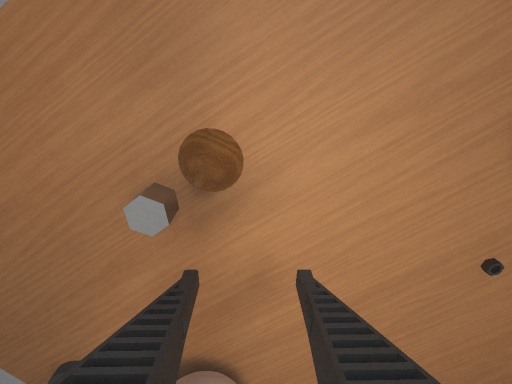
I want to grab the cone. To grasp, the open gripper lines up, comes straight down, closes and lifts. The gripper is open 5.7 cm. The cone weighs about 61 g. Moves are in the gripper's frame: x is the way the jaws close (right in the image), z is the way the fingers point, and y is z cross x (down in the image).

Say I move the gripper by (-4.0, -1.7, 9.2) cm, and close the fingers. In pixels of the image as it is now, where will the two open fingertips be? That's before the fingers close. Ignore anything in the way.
(172, 191) and (235, 191)

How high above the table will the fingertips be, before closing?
4.9 cm

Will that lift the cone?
No

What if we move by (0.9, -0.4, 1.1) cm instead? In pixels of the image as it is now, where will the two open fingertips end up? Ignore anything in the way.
(216, 260) and (307, 260)

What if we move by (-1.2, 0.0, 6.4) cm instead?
(199, 223) and (267, 223)

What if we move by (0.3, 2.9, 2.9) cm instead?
(213, 280) and (289, 280)

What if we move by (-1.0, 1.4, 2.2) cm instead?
(191, 271) and (274, 270)

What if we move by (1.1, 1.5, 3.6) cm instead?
(224, 260) and (299, 259)

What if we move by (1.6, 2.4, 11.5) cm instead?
(236, 219) and (289, 219)

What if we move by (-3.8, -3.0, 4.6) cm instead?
(155, 198) and (235, 199)

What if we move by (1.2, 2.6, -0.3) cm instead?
(221, 315) and (313, 314)
